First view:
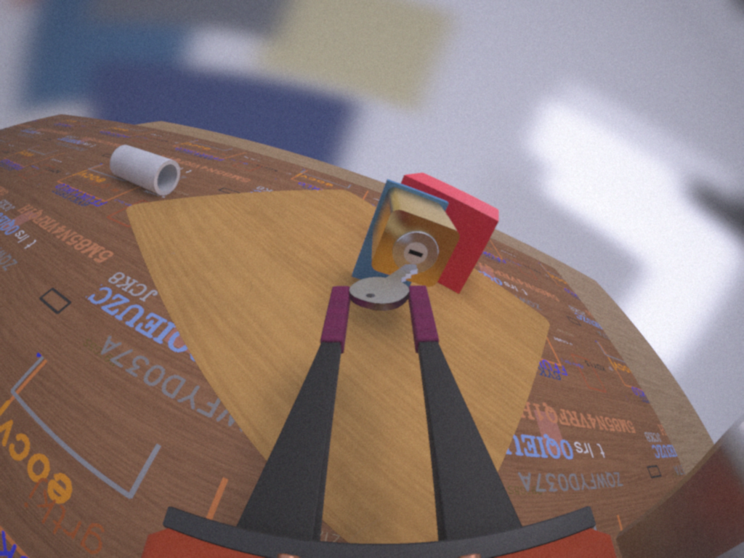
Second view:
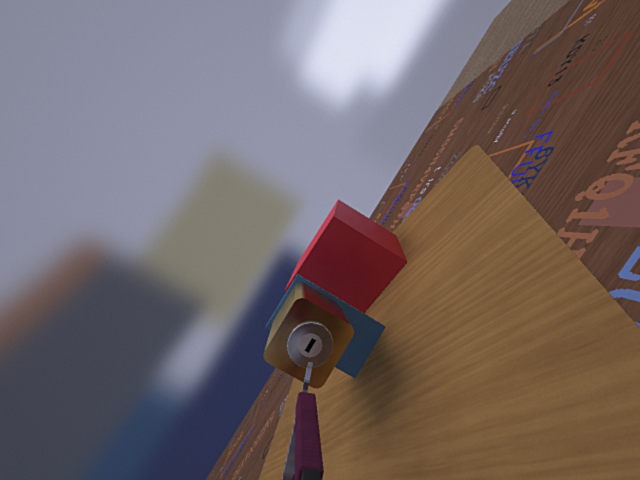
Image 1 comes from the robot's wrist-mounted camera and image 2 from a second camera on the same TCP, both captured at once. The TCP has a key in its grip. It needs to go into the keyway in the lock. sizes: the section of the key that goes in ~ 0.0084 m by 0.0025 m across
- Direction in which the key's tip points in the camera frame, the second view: [0.15, -0.49, 0.86]
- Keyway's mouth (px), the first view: (415, 253)
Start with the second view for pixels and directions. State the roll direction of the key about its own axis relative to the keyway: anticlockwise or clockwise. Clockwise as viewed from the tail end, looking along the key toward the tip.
Anticlockwise
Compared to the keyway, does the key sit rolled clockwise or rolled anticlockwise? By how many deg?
20° anticlockwise
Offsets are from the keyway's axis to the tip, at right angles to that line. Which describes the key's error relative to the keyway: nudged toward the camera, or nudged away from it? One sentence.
It's nudged away from the camera.
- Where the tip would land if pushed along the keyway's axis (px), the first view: (411, 252)
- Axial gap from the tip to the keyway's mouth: 17.3 mm
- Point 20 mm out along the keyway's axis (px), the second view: (312, 361)
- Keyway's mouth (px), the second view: (310, 345)
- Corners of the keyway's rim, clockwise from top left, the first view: (409, 248), (423, 253), (421, 257), (407, 253)
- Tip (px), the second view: (310, 363)
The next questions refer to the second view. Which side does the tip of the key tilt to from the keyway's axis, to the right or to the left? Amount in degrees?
15° right
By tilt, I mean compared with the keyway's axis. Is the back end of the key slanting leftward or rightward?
It slants leftward.
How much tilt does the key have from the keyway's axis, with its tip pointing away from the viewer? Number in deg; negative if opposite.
-28
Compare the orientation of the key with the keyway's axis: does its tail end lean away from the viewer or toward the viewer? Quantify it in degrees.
28° away
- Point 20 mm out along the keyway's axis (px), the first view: (419, 269)
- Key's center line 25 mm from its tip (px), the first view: (393, 282)
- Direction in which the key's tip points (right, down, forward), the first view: [0.52, -0.34, 0.78]
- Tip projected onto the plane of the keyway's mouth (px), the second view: (308, 349)
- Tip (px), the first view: (414, 266)
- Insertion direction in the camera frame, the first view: [0.02, -0.51, 0.86]
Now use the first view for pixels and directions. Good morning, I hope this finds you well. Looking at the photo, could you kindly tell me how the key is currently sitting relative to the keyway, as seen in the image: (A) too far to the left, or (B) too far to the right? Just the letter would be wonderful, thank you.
A
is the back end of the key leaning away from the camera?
no
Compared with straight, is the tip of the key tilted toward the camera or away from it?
The tip is tilted 16° away from the camera.
